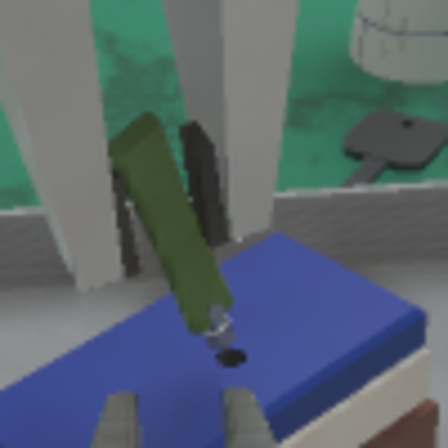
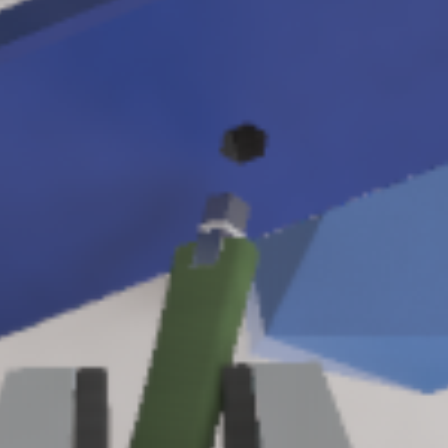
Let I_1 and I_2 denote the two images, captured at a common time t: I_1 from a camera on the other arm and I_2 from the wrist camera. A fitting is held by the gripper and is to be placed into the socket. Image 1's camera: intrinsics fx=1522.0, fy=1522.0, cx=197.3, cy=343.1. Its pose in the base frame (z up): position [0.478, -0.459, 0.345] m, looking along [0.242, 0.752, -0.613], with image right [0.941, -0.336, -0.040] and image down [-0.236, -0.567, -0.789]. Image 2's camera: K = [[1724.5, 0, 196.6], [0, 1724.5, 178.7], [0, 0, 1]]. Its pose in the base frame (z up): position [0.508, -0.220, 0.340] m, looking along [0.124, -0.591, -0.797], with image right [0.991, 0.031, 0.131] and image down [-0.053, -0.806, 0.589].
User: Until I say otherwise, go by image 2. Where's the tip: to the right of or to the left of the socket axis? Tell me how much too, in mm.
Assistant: Left, 2.8 mm

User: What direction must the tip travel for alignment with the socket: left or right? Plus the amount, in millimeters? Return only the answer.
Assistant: Right, 2.8 mm

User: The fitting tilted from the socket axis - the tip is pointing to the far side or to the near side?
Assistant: Near side

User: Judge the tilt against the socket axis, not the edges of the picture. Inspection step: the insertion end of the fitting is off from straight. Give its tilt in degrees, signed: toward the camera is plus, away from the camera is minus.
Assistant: 4°

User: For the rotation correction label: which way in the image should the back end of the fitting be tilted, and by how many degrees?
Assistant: Right, 19°

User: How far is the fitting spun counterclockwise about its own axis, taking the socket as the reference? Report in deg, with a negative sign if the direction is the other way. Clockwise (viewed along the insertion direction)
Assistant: -1

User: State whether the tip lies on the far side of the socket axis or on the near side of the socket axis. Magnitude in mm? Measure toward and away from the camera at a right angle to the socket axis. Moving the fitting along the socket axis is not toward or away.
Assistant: Far side, 2.0 mm

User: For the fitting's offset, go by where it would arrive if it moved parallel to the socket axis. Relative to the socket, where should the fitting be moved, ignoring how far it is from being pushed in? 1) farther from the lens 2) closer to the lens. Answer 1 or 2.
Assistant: 2
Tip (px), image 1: (221, 338)
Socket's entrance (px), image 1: (231, 357)
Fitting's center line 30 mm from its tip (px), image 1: (154, 185)
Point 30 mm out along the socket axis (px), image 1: (224, 165)
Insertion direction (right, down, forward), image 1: [0.04, 0.79, 0.61]
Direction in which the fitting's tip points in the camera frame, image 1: [0.27, 0.59, 0.76]
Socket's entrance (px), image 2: (243, 143)
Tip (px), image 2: (227, 208)
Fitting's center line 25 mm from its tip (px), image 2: (172, 439)
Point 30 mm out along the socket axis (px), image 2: (305, 374)
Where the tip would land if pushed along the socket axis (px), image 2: (217, 169)
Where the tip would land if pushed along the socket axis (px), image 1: (222, 373)

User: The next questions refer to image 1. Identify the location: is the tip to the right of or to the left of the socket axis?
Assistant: Left

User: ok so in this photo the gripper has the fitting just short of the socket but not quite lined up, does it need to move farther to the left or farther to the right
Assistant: farther to the right

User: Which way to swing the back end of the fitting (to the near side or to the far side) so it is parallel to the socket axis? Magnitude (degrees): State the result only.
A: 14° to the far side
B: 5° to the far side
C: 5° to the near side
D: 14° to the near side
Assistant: A

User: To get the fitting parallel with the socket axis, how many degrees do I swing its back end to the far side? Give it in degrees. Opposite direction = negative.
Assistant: 14
